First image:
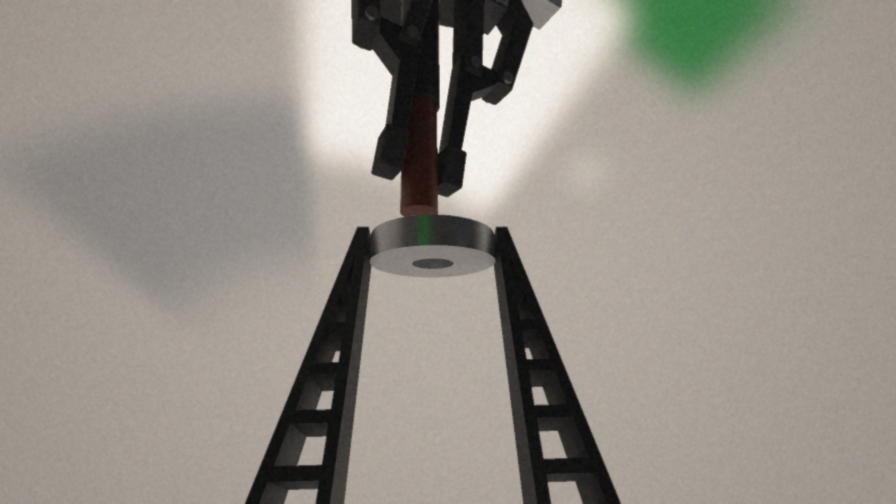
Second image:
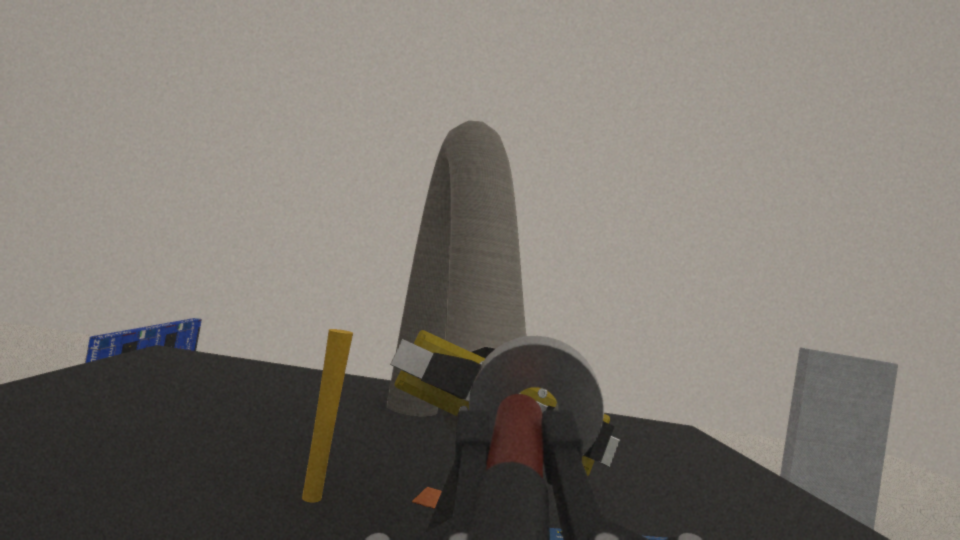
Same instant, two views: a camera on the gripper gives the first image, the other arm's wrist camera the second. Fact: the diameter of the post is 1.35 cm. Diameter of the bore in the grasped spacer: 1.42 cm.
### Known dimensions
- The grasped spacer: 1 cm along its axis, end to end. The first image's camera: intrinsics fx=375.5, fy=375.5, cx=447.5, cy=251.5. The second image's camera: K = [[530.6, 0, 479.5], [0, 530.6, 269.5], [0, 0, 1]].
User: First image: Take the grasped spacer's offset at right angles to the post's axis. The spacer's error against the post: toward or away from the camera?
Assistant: Away
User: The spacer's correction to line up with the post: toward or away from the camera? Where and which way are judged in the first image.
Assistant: Toward
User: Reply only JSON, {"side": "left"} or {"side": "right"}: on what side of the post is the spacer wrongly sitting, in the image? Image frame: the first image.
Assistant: {"side": "right"}
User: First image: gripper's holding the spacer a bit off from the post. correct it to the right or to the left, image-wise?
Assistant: to the left
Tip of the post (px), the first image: (419, 212)
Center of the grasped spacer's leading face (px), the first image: (432, 236)
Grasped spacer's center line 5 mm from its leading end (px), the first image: (432, 250)
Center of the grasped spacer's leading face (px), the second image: (535, 409)
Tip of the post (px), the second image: (519, 415)
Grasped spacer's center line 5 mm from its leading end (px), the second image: (535, 403)
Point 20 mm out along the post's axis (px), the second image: (521, 392)
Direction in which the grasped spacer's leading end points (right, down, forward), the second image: [-0.11, 0.12, -0.99]
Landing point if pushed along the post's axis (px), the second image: (535, 420)
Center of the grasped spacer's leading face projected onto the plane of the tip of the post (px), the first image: (432, 213)
